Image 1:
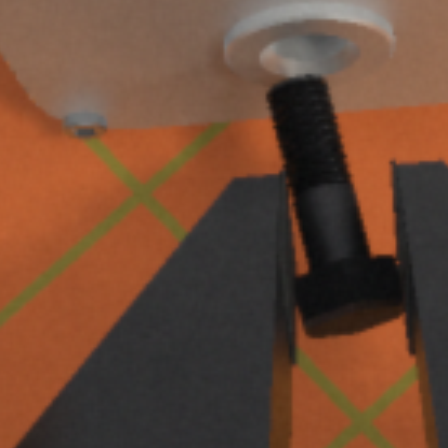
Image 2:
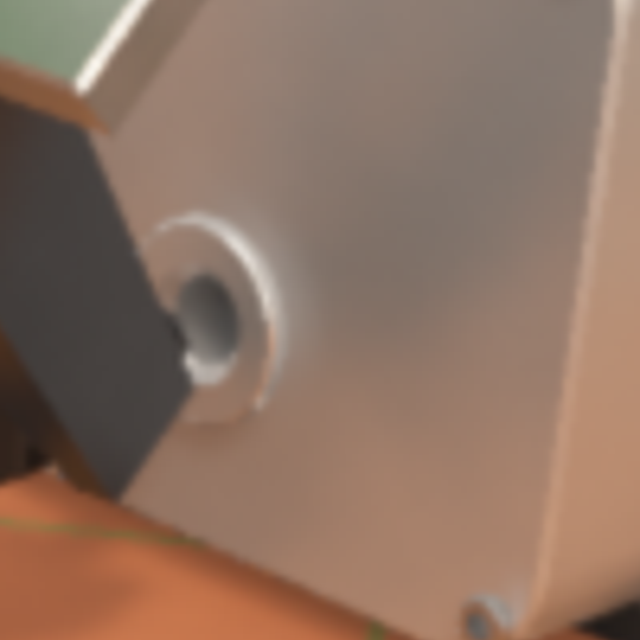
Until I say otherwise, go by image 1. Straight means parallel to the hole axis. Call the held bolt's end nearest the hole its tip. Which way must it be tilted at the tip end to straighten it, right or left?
right

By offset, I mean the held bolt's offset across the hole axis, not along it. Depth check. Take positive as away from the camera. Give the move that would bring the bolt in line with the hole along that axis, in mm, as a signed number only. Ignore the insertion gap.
-1.7

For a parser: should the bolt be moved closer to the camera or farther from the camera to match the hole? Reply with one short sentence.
It should be moved closer to the camera.

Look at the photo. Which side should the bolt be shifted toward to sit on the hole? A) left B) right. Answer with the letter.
B

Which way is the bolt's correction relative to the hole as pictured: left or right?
Right
